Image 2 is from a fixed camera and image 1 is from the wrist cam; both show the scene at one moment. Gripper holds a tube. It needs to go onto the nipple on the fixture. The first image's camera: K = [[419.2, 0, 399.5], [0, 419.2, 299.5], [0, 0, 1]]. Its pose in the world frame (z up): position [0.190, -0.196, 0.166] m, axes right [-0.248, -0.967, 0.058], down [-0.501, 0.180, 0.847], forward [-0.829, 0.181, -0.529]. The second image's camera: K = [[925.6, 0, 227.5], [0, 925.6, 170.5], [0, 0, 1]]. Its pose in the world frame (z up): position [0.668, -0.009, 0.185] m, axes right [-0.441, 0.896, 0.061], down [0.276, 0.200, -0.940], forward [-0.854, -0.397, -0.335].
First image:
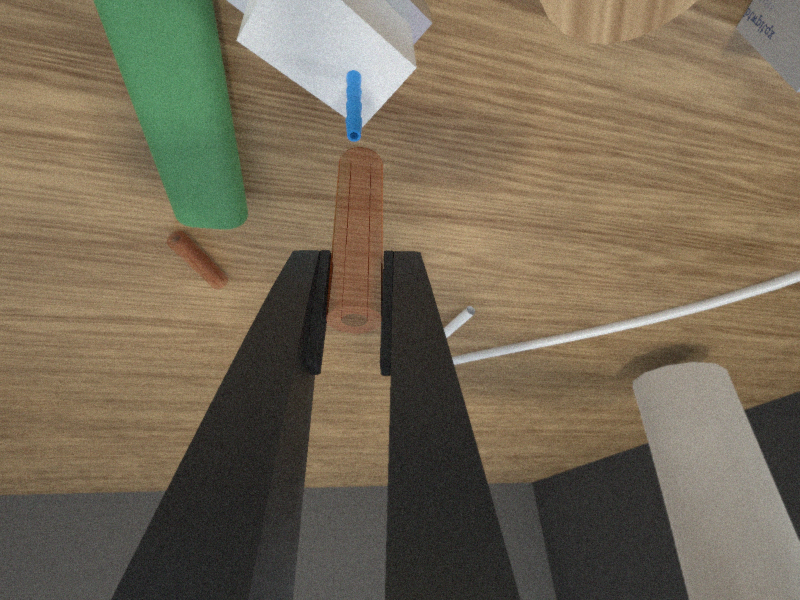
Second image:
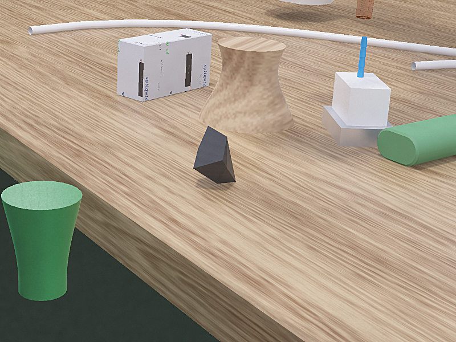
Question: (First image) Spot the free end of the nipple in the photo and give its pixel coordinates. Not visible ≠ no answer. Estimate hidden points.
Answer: [354, 135]
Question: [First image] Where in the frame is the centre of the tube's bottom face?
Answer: [360, 164]
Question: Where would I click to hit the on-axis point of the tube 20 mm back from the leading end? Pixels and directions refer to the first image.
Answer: [358, 232]
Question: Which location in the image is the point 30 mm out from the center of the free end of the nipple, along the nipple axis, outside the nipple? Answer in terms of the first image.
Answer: [354, 230]
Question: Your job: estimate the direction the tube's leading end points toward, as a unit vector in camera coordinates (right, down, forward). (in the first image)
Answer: [-0.02, -0.85, 0.53]
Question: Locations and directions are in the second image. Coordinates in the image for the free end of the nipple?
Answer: [364, 37]
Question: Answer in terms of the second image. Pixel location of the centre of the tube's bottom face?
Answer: [363, 17]
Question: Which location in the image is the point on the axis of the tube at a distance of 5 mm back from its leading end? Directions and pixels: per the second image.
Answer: [364, 9]
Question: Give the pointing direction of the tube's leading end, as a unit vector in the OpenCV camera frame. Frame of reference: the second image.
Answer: [-0.09, 0.93, 0.36]
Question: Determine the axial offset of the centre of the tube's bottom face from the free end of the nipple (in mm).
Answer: 12
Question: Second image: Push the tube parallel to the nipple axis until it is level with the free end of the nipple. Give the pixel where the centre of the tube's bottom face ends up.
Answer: [361, 36]
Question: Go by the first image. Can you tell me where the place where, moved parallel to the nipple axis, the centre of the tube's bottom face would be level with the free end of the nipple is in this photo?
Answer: [360, 131]
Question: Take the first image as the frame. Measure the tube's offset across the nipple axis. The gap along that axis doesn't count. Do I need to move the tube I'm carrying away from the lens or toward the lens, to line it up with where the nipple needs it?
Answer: I need to move it away from the lens.
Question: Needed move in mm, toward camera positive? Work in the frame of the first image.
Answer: -1 mm
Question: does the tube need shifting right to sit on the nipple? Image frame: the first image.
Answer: no
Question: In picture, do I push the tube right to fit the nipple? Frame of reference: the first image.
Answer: No
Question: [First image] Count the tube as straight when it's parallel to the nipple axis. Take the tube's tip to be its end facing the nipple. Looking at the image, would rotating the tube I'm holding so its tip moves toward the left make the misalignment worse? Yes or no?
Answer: No
